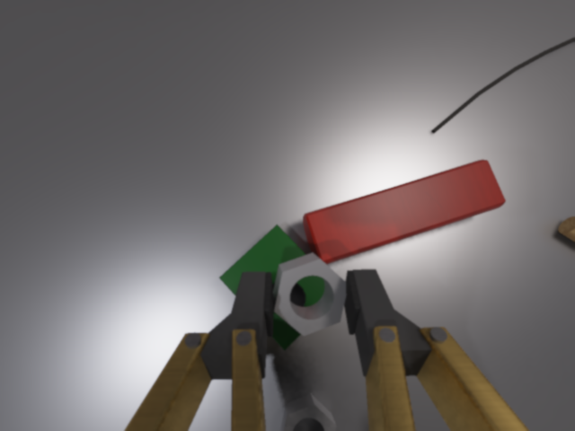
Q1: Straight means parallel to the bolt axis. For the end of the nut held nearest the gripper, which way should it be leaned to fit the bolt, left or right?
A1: left
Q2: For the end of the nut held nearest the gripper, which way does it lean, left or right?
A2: right
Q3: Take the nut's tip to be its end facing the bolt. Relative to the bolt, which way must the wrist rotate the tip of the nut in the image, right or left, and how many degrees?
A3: Right, 4 degrees
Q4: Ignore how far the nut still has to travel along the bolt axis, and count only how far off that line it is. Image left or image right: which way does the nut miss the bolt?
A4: Image right
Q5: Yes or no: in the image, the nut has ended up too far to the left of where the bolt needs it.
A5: No
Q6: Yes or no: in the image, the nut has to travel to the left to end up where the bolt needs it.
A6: Yes
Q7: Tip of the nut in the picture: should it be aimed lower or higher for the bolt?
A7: lower
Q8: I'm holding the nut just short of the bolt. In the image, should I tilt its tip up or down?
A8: Down
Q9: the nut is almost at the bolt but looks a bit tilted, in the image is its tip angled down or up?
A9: its tip is angled up.
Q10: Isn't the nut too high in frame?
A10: Yes
